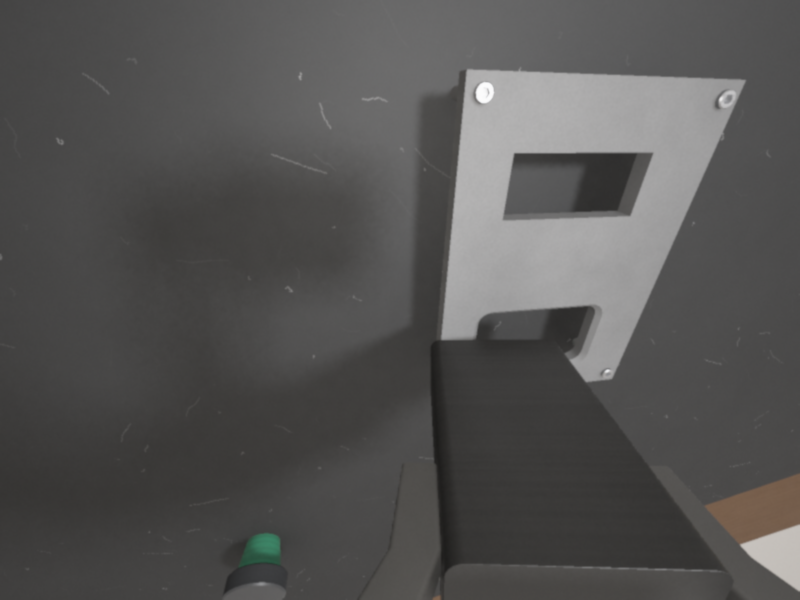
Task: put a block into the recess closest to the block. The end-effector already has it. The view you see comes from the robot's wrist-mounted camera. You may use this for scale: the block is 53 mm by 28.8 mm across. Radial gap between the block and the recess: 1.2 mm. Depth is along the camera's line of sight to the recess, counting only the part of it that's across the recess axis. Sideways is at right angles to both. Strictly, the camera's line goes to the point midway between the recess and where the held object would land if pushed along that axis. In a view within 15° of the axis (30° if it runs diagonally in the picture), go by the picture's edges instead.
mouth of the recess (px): [535, 341]
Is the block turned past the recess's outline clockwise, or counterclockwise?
counterclockwise
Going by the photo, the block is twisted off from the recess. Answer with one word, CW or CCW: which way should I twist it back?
CW
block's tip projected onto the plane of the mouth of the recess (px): [485, 357]
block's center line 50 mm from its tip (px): [525, 466]
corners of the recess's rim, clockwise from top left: [481, 317], [601, 307], [581, 361], [472, 373]
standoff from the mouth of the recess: 7 mm
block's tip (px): [491, 368]
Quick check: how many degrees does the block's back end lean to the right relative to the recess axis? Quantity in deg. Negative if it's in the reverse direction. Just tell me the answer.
-5
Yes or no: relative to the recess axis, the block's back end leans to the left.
yes
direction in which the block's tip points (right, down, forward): [0.04, -0.37, 0.93]
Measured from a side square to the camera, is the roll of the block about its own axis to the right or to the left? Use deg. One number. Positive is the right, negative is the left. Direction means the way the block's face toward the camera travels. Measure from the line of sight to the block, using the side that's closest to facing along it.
+20
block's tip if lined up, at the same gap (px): [543, 351]
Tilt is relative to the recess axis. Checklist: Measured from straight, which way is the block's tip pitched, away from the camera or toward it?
The tip is pitched 14° away from the camera.
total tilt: 15°
